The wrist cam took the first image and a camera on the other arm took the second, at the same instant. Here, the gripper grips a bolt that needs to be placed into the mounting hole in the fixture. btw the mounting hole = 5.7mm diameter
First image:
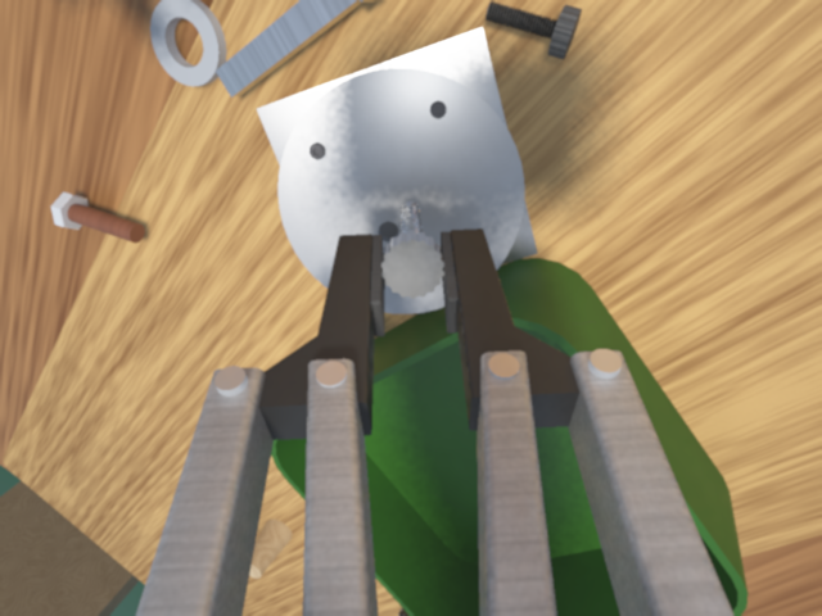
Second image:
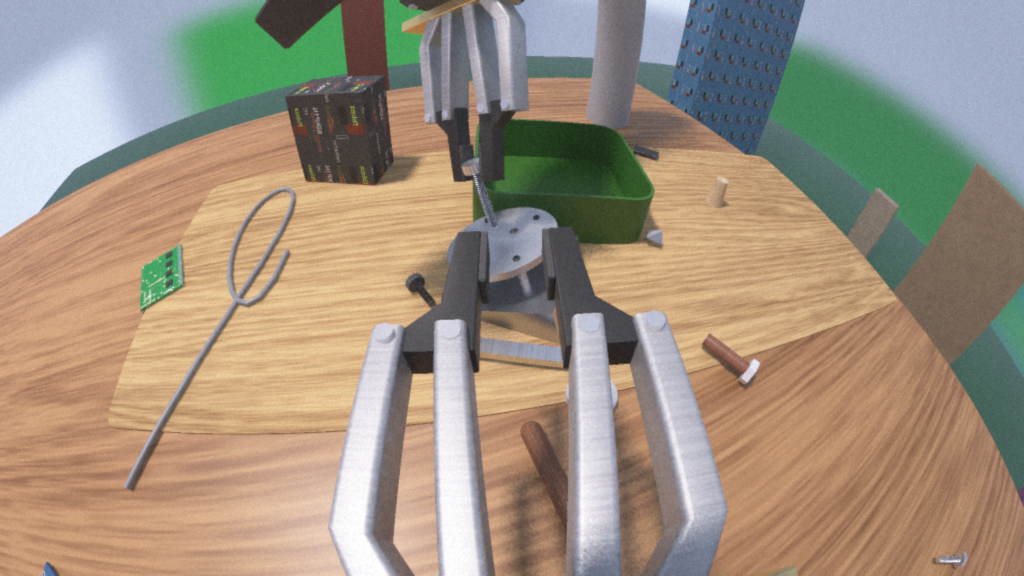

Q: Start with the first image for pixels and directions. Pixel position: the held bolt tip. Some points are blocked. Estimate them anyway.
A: (410, 210)

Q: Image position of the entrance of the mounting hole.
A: (388, 231)

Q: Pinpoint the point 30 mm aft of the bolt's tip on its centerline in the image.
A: (412, 251)

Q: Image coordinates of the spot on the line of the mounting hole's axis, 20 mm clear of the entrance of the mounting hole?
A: (383, 254)

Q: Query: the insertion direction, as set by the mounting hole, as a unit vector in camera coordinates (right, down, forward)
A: [0.02, -0.40, 0.92]

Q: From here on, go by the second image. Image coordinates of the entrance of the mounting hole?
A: (513, 230)

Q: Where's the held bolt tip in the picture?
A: (494, 226)

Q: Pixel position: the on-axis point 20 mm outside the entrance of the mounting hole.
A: (504, 201)

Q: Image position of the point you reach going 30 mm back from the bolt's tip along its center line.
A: (477, 178)

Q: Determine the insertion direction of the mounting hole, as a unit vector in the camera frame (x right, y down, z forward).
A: [0.27, 0.74, 0.62]

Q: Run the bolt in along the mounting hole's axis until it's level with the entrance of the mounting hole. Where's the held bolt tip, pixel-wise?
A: (498, 237)

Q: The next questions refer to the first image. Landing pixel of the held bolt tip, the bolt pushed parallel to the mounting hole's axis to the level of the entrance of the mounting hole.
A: (410, 203)

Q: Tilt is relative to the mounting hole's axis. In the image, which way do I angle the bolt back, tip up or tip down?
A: Tip down

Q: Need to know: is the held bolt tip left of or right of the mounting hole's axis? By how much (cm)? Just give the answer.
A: Right, 0.61 cm

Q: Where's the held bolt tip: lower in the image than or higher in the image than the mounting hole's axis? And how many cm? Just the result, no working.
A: Higher, 0.78 cm

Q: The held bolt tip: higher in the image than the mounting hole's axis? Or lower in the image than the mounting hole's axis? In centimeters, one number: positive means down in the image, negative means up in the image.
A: -0.78

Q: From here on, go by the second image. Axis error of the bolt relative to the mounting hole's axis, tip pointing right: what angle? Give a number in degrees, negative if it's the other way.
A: -1

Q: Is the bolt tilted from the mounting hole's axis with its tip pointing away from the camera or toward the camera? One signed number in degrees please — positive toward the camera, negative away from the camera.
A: 3
